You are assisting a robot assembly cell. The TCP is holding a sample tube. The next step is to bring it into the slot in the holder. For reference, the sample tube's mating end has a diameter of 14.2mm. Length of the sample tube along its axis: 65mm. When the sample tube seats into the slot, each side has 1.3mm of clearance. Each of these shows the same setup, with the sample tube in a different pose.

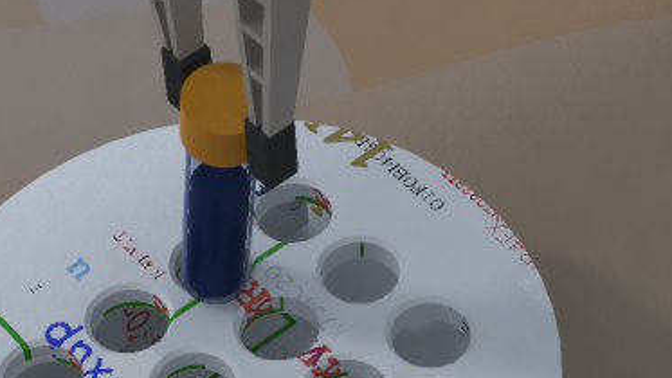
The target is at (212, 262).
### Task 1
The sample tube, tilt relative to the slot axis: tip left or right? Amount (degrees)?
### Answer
left, 5 degrees
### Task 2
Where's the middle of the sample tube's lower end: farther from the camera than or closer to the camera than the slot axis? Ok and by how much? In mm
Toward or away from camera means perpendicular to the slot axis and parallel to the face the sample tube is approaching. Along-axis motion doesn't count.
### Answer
closer, 5.2 mm
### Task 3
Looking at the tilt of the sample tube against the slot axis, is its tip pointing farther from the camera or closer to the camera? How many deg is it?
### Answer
farther, 8 degrees
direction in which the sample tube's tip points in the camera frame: [-0.06, 0.56, 0.83]
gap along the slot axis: 1.2 mm

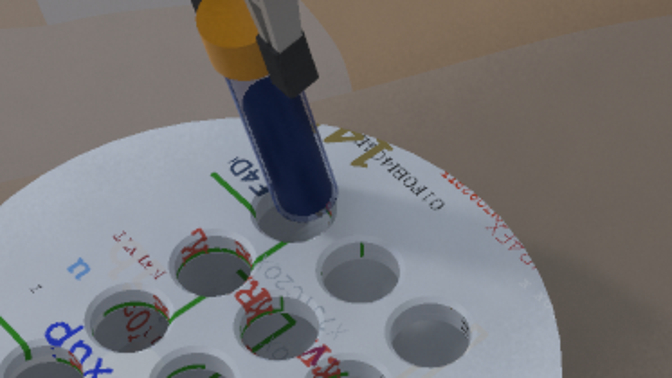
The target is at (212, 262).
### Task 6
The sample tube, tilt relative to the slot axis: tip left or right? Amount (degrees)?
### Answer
right, 10 degrees
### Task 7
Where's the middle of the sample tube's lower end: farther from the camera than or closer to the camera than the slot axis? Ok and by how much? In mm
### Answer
farther, 12.7 mm
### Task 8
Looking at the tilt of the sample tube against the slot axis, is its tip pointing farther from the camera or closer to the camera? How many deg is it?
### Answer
farther, 6 degrees
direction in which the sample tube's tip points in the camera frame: [0.21, 0.56, 0.81]
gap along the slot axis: 3.7 mm

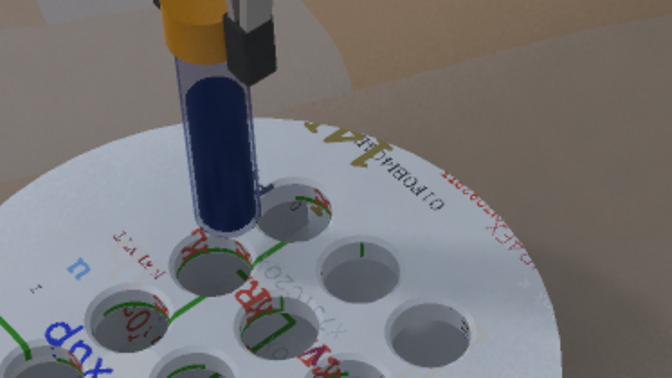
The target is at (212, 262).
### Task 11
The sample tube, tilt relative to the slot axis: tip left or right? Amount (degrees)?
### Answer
0 degrees
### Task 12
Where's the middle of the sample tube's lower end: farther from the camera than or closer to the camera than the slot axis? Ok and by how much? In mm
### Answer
farther, 3.1 mm
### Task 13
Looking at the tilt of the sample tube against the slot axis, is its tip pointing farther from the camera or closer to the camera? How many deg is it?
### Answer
0 degrees
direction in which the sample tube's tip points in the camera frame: [0.05, 0.66, 0.75]
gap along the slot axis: 11.4 mm

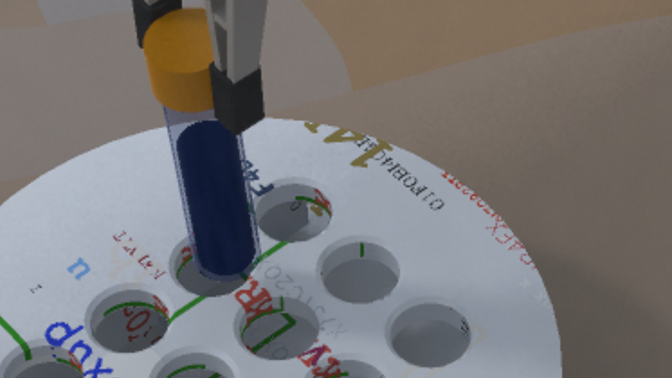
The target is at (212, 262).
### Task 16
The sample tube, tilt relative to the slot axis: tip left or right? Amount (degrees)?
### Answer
right, 2 degrees
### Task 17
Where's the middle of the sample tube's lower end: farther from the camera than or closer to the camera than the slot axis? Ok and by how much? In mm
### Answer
closer, 7.9 mm
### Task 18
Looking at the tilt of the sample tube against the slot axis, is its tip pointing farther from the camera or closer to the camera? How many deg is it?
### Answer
0 degrees
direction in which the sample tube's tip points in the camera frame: [0.09, 0.65, 0.75]
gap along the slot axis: 10.7 mm

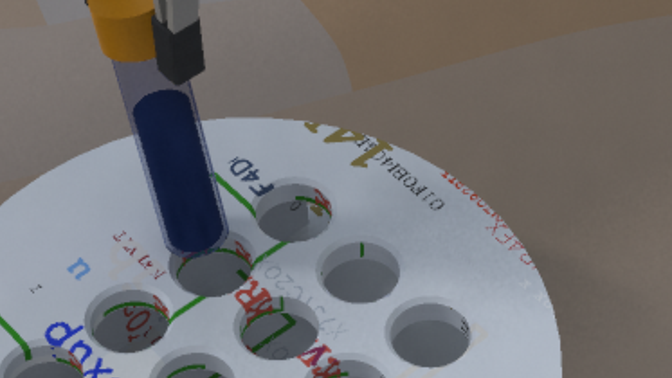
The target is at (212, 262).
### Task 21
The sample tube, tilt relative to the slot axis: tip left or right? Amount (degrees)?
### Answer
right, 6 degrees
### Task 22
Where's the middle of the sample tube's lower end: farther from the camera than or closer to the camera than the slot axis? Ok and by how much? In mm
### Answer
farther, 6.1 mm
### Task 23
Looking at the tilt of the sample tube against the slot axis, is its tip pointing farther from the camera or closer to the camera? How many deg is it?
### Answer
closer, 10 degrees
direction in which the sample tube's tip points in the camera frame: [0.18, 0.76, 0.62]
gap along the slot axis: 1.5 mm

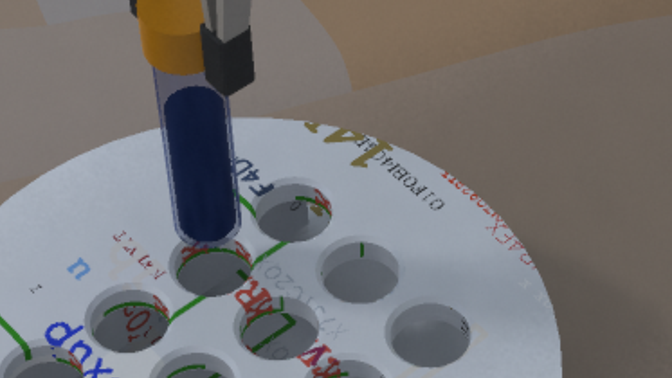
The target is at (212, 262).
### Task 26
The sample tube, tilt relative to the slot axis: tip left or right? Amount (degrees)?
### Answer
0 degrees
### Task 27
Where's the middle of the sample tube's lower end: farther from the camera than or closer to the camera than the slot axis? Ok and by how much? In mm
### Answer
0.0 mm
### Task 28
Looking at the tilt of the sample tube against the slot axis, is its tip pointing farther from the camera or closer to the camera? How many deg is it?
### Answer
0 degrees
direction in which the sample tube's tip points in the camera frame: [0.05, 0.66, 0.75]
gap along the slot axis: 12.5 mm

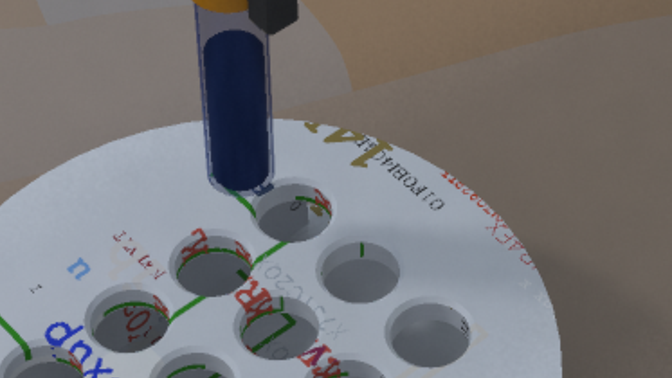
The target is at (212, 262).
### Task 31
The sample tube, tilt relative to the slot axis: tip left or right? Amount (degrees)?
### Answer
left, 2 degrees
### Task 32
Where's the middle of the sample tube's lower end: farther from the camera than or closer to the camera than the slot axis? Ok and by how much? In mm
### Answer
farther, 5.5 mm
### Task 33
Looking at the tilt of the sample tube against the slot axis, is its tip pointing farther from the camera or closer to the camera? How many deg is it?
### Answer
closer, 1 degree
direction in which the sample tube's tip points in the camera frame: [0.02, 0.68, 0.74]
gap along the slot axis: 21.0 mm

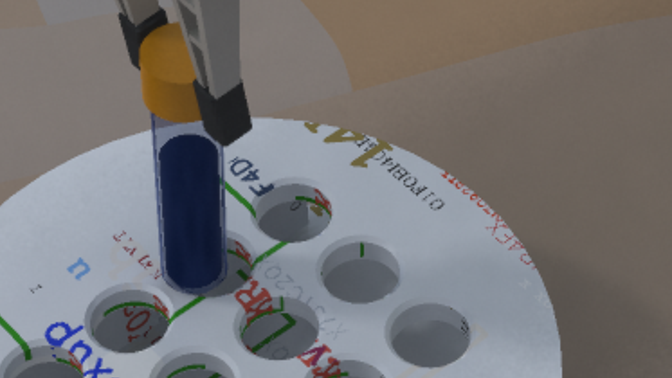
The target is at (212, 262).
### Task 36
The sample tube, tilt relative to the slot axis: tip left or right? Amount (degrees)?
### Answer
left, 3 degrees
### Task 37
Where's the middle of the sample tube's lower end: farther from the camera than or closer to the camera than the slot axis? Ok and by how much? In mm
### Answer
closer, 2.1 mm
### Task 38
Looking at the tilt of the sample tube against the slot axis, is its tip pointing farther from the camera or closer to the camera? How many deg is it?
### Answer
closer, 1 degree
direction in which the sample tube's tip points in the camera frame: [0.00, 0.68, 0.74]
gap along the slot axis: 0.5 mm
